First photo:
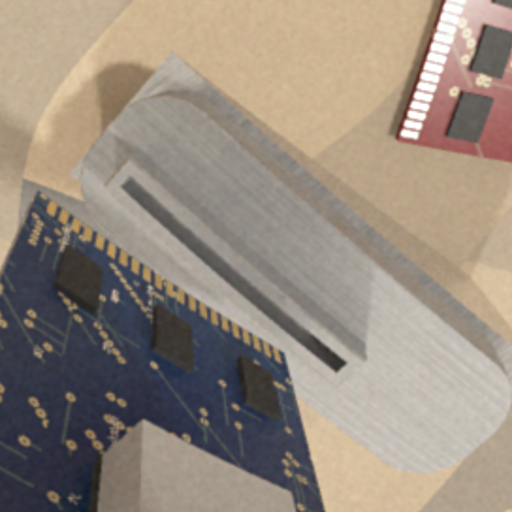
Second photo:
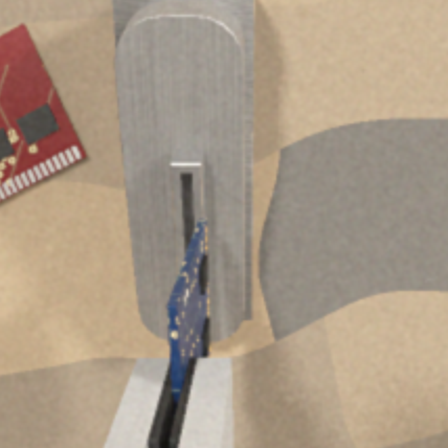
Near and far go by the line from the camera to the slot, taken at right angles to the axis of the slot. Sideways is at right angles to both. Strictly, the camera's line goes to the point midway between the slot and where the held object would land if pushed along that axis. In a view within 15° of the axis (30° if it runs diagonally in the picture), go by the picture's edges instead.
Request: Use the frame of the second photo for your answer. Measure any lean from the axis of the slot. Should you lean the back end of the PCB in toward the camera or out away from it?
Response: away
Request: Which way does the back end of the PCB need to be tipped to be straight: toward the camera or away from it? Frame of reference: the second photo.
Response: The back end needs to be tipped away from the camera.
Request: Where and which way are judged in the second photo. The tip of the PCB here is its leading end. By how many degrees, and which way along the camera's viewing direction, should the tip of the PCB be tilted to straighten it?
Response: 17° toward the camera
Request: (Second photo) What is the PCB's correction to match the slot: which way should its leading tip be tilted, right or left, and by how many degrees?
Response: Left, 3 degrees
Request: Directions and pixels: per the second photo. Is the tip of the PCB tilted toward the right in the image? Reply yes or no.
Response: yes
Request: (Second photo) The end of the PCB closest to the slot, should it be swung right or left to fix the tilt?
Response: It should be swung left.
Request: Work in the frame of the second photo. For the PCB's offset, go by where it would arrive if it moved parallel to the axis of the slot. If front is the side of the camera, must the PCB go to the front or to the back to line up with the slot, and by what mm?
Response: To the front, 7.5 mm.
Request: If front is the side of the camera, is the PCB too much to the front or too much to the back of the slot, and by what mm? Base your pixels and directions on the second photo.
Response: Too much to the back, 7.5 mm.
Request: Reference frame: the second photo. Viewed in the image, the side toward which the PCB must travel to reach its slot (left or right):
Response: Left
